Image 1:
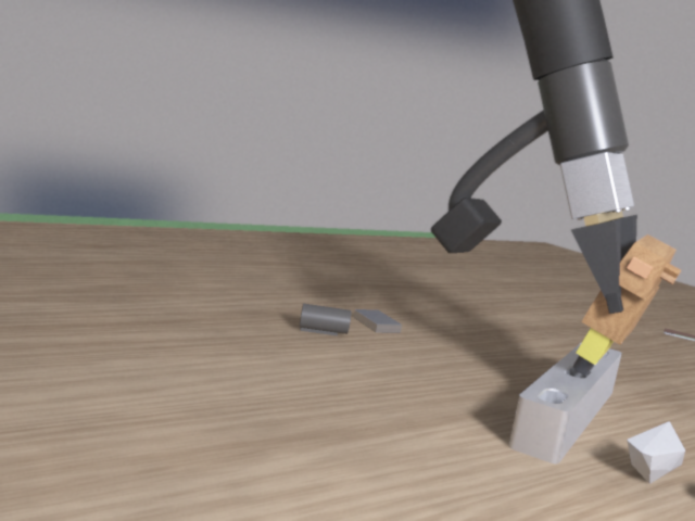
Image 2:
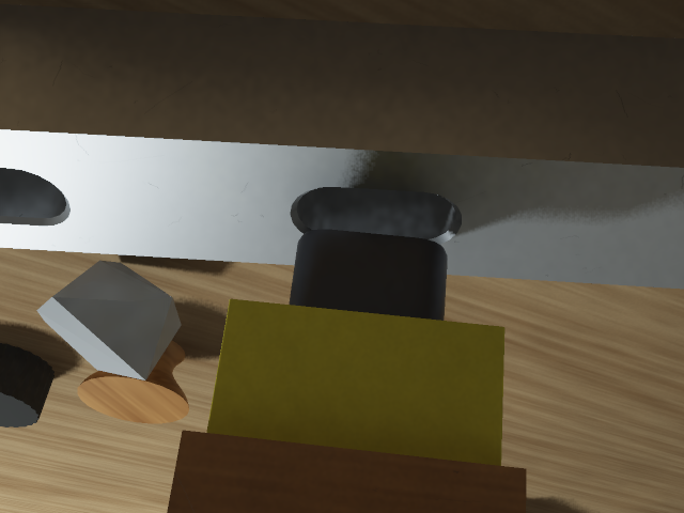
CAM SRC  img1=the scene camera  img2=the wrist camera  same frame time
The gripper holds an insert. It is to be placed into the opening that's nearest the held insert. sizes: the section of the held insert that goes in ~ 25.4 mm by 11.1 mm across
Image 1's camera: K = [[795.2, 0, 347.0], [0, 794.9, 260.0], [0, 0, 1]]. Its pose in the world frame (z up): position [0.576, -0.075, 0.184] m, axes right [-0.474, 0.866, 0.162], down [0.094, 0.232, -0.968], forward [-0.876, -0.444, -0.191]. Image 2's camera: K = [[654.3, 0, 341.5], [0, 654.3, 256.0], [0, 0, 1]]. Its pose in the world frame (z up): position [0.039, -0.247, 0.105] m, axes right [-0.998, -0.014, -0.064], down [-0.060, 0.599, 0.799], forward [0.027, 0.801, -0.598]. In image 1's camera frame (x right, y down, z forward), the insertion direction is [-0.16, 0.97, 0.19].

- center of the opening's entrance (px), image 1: (577, 371)
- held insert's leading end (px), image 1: (582, 367)
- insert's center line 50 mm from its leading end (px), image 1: (620, 306)
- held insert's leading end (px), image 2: (372, 245)
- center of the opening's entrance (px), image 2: (375, 219)
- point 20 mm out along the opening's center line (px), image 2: (371, 320)
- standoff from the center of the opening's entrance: 3.7 mm
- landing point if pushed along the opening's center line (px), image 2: (373, 228)
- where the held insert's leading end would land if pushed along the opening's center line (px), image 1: (581, 372)

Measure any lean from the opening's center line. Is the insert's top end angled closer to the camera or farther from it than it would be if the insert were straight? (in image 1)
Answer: It's angled closer to the camera.

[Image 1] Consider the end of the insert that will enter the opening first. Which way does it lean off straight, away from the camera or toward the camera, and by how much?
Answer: Away from the camera, 5°

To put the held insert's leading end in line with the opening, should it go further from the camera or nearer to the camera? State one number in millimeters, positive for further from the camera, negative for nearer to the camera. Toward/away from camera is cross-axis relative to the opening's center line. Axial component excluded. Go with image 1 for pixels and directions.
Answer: 0.6

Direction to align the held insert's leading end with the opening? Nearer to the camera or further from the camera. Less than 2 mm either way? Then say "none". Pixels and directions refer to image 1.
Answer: none

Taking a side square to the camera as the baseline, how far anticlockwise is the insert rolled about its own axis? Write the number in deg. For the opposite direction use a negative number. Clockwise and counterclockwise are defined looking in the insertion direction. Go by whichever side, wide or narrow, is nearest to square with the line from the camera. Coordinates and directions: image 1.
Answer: -4

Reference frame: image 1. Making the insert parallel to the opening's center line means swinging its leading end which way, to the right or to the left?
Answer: right

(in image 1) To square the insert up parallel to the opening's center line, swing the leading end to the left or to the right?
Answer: right
